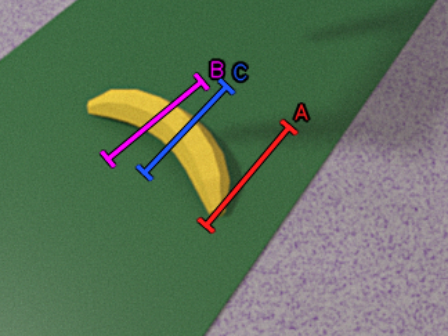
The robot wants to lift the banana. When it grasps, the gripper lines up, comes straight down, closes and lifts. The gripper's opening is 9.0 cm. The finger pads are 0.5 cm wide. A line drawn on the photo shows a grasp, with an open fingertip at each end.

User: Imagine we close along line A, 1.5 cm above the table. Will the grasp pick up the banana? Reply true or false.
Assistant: false
